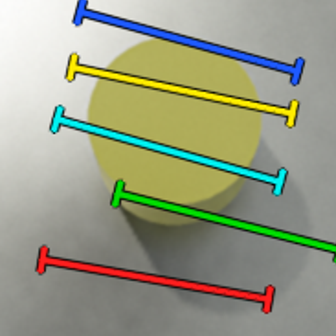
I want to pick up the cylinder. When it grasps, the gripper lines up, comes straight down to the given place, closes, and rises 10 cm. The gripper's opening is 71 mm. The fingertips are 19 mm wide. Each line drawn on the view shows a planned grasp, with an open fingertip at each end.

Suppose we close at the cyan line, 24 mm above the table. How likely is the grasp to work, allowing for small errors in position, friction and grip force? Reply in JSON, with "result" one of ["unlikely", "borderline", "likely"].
{"result": "likely"}
